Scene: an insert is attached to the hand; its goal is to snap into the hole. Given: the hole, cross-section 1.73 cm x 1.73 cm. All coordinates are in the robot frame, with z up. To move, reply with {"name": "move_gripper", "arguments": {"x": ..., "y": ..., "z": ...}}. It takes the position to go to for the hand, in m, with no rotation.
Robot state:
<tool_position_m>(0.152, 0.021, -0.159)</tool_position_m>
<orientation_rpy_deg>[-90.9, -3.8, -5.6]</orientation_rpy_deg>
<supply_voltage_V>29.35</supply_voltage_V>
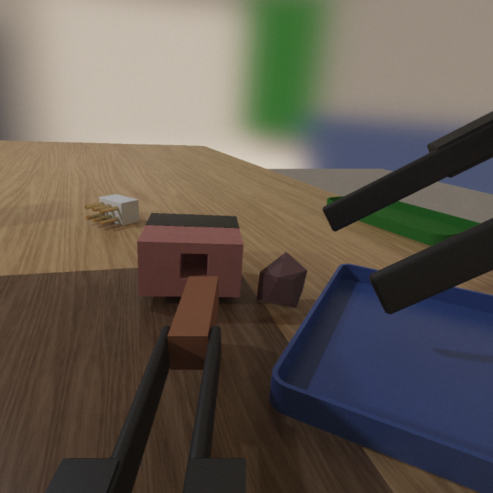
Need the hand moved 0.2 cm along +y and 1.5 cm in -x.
{"name": "move_gripper", "arguments": {"x": 0.137, "y": 0.023, "z": -0.159}}

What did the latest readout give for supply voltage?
29.35 V
